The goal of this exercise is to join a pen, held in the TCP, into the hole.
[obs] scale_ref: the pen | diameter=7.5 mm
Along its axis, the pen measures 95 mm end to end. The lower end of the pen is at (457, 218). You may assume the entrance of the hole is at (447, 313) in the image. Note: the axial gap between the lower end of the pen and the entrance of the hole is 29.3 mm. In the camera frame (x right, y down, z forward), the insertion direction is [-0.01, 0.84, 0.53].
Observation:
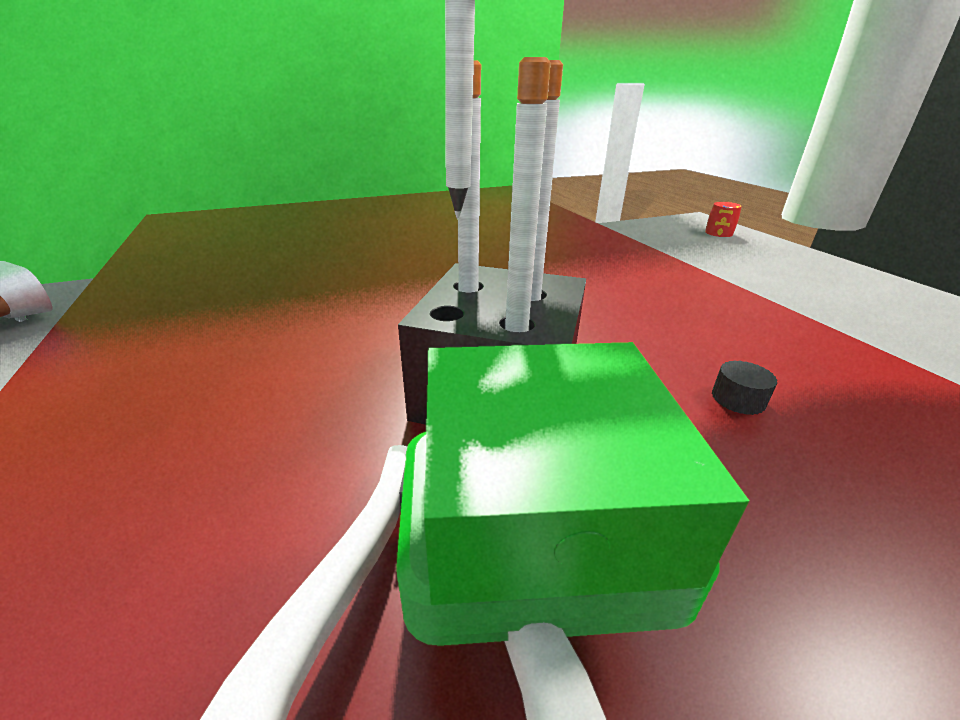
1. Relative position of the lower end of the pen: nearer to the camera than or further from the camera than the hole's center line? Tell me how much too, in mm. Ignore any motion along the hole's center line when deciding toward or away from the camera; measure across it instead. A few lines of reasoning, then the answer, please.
Bottom at (457, 218), hole at (447, 313)
Gap along the axis ≈ 29.3 mm
Pushed straight in, it lands at (458, 302)
Its miss has a component of 10.3 px further from the camera
Scale that way ≈ 1.29 px/mm
Offset = 10.3 / 1.29 = 8.0 mm
=> Further, 8.0 mm
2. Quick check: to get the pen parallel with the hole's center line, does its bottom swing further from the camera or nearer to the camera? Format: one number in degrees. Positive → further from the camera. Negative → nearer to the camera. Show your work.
If it were straight, the pen would be seen about 75° from end-on
It's seen about 74° from end-on
Its top leans 75 - 74 = 1° nearer to the camera, so its bottom points further from the camera
=> -1
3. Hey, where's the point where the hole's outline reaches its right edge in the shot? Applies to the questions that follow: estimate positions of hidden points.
(463, 312)
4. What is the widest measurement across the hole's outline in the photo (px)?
33 px
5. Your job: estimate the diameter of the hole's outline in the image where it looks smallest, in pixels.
15 px
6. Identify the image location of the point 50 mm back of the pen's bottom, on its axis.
(459, 19)
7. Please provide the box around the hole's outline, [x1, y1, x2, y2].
[430, 305, 463, 320]
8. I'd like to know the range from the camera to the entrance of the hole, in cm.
15.0 cm
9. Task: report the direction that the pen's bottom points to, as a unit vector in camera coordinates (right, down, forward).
[-0.03, 0.84, 0.54]
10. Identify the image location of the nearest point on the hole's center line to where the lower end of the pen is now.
(444, 225)
